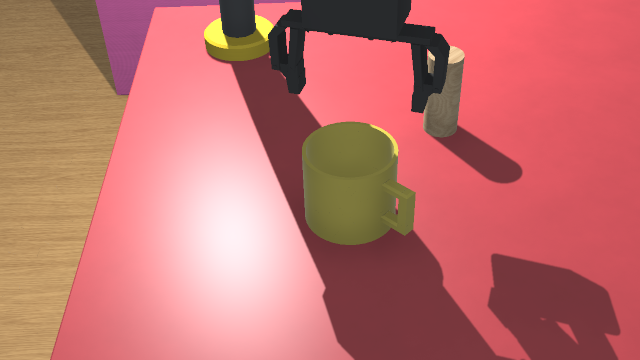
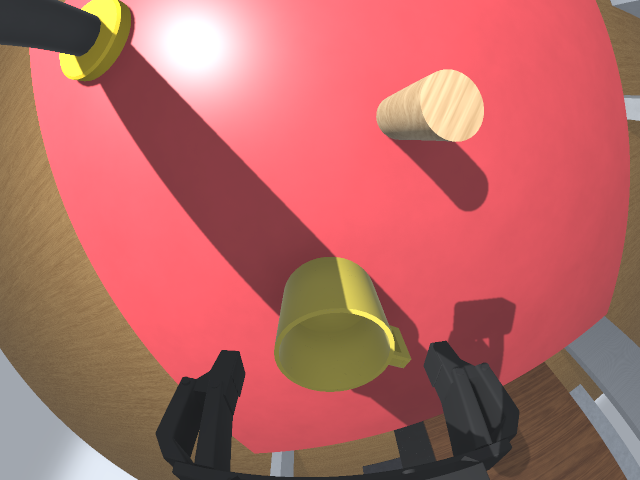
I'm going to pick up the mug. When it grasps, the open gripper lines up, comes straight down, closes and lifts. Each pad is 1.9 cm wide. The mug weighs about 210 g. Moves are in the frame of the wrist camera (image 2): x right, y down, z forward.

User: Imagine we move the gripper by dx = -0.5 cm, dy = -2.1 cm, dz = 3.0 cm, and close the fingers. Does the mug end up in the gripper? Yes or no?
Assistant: No

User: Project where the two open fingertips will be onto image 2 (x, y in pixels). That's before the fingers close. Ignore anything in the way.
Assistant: (246, 311) and (405, 306)

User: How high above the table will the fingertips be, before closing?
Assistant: 7.6 cm

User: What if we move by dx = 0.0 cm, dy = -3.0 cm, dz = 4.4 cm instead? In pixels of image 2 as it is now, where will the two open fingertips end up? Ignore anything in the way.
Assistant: (258, 294) and (406, 290)

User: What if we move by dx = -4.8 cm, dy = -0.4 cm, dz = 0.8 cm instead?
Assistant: (172, 342) and (340, 349)

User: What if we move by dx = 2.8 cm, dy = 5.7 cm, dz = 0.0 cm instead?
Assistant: (297, 442) and (453, 423)

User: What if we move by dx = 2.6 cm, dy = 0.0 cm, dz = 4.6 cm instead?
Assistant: (296, 336) and (435, 327)
